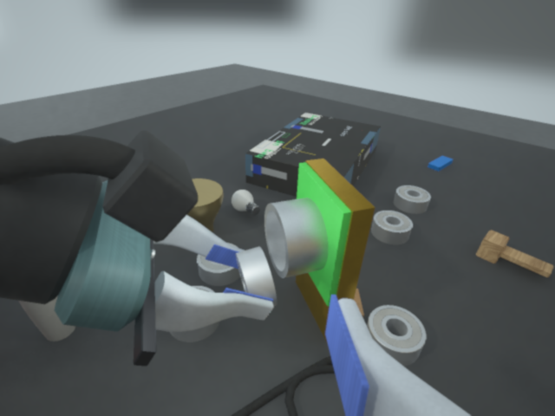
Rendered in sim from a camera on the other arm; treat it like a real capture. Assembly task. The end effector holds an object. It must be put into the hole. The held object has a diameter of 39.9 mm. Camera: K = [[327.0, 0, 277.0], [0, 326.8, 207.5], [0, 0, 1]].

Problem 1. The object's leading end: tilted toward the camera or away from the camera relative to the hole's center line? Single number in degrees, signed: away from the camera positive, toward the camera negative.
-5
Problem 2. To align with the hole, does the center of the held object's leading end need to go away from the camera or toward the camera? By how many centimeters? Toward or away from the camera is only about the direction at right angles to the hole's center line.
Can't tell exactly from this view: somewhere between 1.70 cm toward and 0.60 cm toward. I'd look again from closer, or from another side.
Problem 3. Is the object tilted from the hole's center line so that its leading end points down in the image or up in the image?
Up
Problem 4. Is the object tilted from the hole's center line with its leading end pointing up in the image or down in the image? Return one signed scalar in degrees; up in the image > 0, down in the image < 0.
5
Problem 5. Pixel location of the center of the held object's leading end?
[267, 275]
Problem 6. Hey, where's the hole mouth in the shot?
[275, 240]
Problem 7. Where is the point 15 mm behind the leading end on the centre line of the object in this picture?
[245, 282]
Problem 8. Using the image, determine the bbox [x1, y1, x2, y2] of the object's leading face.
[258, 246, 277, 305]
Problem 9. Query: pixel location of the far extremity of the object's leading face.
[263, 274]
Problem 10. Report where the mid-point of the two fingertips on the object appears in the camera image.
[258, 283]
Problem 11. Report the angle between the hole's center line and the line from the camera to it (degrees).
75°
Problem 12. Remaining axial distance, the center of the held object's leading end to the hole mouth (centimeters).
0.79 cm
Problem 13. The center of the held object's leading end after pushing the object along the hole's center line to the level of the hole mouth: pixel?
[278, 273]
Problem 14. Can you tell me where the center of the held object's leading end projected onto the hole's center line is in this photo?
[263, 242]
